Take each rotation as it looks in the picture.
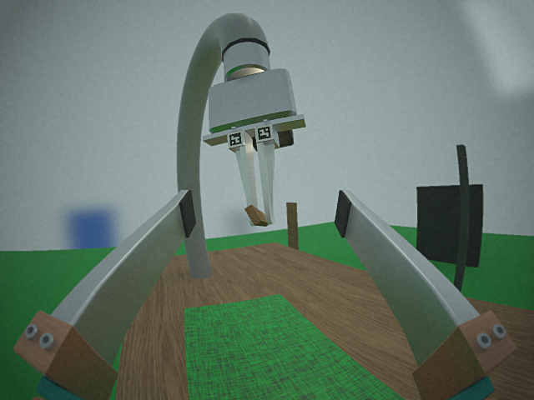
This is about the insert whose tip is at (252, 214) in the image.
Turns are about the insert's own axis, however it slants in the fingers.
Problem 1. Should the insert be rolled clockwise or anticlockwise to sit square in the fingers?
clockwise
